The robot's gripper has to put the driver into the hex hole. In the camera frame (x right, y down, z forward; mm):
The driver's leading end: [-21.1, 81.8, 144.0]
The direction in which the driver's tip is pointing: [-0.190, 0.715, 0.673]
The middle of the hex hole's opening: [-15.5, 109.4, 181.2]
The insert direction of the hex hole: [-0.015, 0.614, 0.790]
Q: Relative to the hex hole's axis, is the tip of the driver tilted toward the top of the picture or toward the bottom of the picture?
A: Down
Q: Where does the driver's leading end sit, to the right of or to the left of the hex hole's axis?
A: Left
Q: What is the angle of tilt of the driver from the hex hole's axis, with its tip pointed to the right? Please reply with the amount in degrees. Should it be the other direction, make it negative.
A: -10.1
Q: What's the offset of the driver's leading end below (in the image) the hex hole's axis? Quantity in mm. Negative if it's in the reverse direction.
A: 1.0
